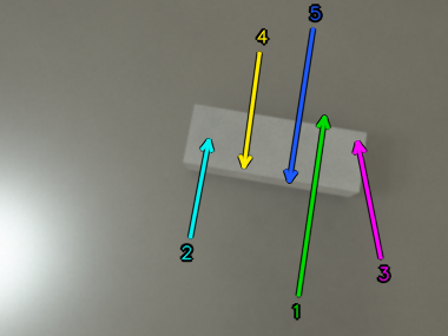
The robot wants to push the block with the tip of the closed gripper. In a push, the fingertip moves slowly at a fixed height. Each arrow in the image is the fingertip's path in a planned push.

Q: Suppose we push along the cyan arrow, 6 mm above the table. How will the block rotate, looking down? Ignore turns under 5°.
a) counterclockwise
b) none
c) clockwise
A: c
